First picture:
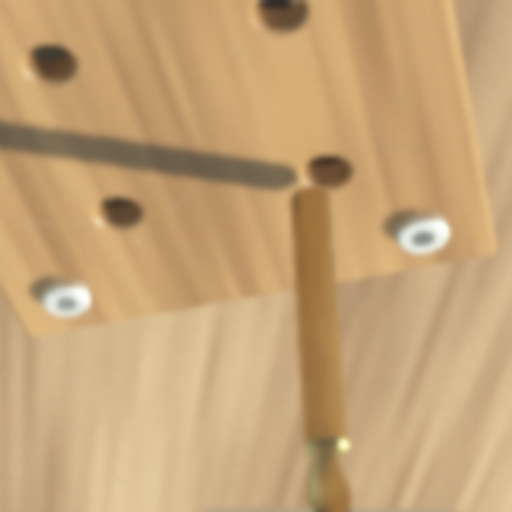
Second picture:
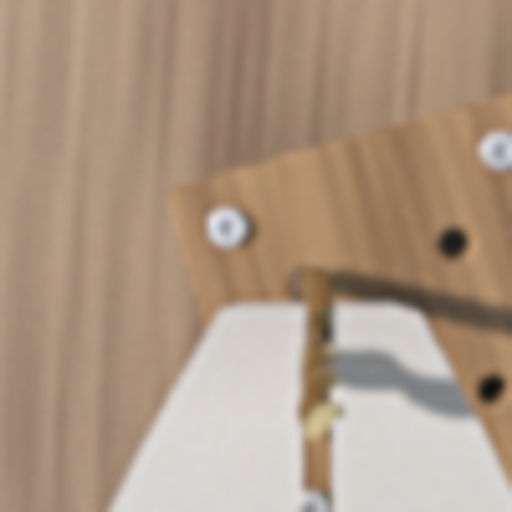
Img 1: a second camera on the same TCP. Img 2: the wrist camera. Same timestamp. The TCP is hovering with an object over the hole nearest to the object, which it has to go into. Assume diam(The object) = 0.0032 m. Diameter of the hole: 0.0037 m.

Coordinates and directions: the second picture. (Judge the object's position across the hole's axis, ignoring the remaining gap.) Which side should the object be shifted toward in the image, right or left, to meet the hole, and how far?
Left, 1 mm
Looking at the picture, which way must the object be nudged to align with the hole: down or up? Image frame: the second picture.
Down
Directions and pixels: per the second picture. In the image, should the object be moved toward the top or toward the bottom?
Bottom
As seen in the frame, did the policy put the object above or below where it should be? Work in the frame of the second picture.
Above
